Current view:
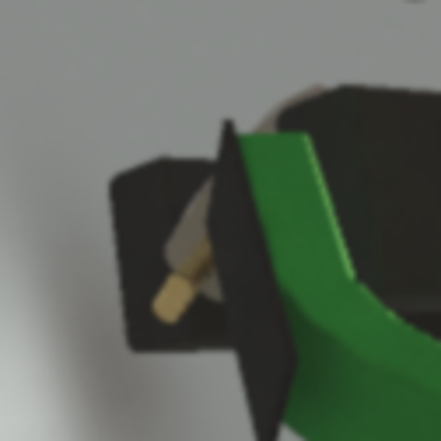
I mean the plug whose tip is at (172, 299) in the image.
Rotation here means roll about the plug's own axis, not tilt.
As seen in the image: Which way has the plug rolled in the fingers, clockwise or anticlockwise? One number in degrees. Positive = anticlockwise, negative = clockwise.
25

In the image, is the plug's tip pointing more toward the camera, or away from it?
Toward
